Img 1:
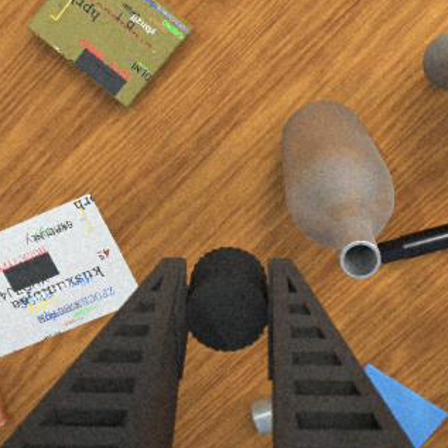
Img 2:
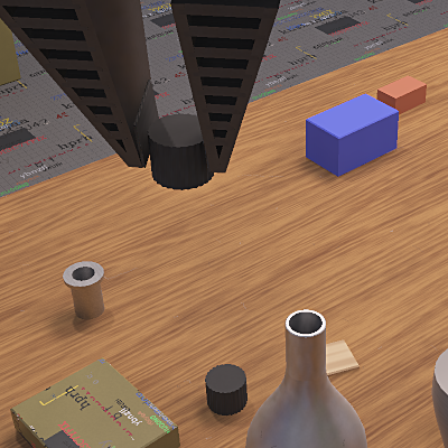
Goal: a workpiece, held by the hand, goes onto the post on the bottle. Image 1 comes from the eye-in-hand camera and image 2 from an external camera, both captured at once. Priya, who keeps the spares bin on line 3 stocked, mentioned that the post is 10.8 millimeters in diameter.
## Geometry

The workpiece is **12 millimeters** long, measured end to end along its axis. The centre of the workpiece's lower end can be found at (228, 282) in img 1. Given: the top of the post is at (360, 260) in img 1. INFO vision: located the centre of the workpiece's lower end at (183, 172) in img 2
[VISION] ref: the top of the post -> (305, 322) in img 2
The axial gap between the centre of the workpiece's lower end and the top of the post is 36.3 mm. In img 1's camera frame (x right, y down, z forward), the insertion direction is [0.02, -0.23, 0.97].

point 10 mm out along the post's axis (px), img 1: (366, 278)
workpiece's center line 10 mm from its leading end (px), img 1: (227, 307)
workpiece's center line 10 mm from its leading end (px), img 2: (180, 138)
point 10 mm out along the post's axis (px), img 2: (305, 293)
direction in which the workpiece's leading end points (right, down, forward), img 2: [-0.02, 0.79, 0.61]
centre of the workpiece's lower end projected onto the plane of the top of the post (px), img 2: (193, 283)
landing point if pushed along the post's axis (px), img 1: (235, 214)
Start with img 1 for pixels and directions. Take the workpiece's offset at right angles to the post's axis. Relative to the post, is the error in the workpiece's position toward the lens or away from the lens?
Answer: Toward the lens
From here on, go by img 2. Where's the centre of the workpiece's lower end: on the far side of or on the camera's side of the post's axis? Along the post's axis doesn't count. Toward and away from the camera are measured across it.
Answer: far side
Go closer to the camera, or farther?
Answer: Closer.
